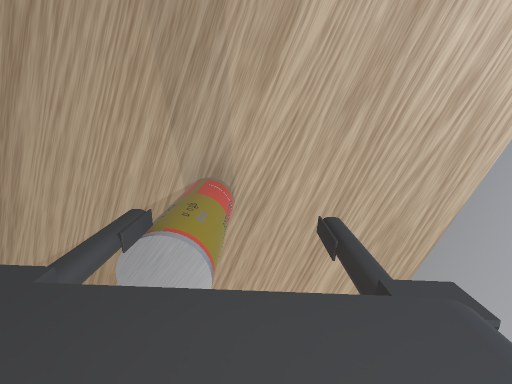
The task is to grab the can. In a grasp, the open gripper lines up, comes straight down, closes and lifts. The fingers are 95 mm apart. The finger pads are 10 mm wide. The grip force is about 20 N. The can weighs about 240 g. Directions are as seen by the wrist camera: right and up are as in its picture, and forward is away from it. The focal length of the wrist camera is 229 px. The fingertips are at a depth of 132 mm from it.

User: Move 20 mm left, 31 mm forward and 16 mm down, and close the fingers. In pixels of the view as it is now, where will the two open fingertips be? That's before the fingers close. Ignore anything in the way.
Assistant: [144, 235] and [278, 240]

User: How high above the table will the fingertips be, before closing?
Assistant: 95 mm

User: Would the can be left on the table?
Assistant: No

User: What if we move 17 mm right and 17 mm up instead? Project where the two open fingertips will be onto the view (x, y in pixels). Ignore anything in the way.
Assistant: [182, 188] and [347, 194]

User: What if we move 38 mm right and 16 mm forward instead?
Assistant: [222, 214] and [369, 220]

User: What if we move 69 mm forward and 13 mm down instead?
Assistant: [187, 223] and [296, 228]

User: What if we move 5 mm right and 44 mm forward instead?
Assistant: [185, 210] and [309, 215]

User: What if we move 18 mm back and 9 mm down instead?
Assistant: [136, 239] and [327, 246]

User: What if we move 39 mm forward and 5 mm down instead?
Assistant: [176, 218] and [303, 223]

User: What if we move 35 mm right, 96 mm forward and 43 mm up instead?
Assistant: [231, 163] and [326, 167]

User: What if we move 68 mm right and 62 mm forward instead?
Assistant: [266, 209] and [378, 213]
